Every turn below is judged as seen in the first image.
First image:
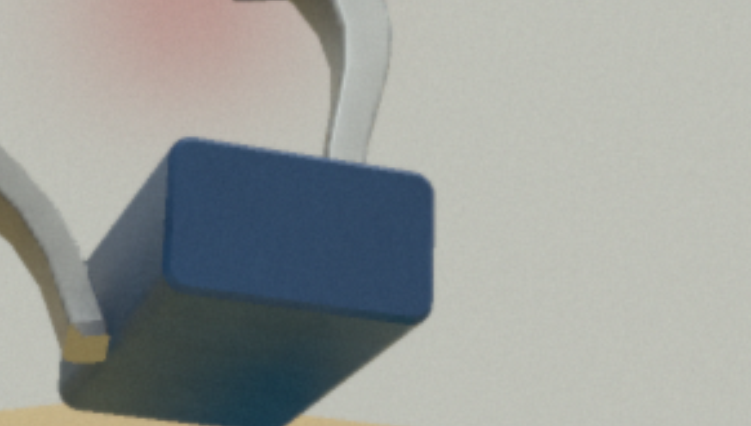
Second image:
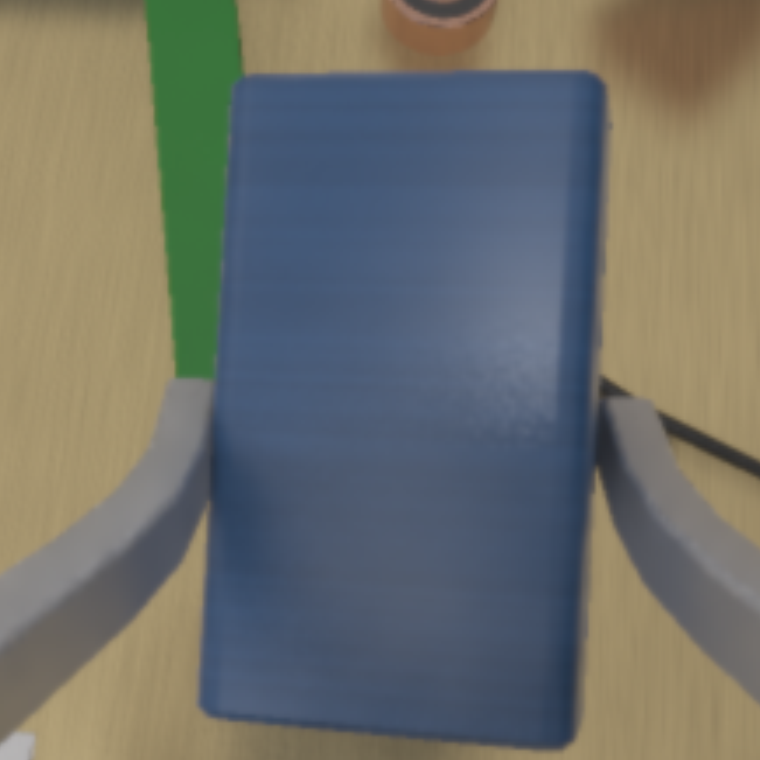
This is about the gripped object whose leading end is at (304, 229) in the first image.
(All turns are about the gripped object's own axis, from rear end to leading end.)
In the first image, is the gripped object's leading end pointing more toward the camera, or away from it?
Toward
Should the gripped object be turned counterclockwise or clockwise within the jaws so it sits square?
Counterclockwise
